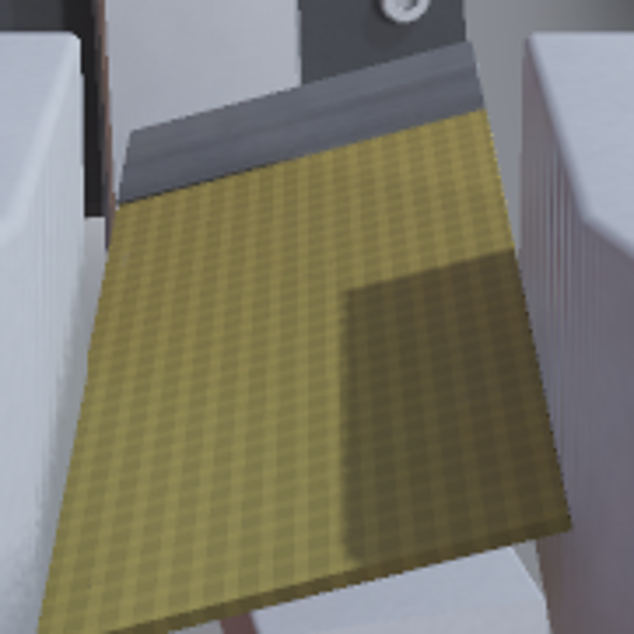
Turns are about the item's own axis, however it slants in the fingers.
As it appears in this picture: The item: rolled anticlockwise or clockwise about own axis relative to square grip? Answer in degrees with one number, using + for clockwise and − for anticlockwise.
-16
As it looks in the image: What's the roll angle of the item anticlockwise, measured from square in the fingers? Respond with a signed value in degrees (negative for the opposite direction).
+16
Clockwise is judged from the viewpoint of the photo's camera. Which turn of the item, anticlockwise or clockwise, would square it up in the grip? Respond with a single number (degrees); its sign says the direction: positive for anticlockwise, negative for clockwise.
-16
